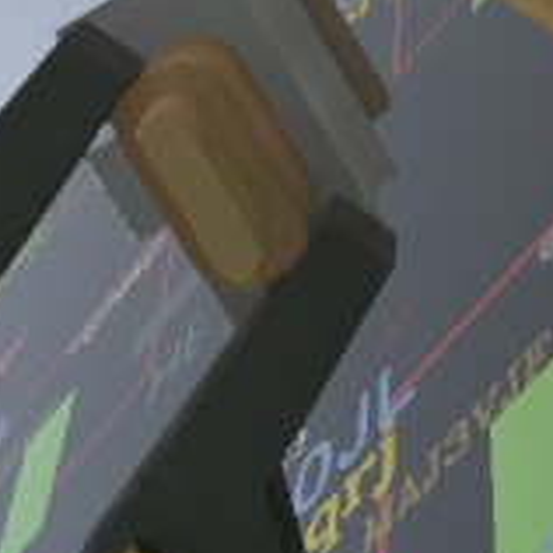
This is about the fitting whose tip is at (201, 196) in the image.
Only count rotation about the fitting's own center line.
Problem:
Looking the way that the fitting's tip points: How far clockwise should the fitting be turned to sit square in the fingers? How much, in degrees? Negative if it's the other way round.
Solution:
+25
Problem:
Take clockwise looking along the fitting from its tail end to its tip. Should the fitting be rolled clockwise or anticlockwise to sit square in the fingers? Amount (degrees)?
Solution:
Clockwise, 25°
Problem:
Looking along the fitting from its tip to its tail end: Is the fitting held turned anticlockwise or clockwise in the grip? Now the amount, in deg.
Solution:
Clockwise, 25°
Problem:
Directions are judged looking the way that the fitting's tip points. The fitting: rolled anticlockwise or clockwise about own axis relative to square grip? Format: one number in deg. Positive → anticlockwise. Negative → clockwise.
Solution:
+25
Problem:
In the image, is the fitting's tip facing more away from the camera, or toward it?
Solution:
Toward
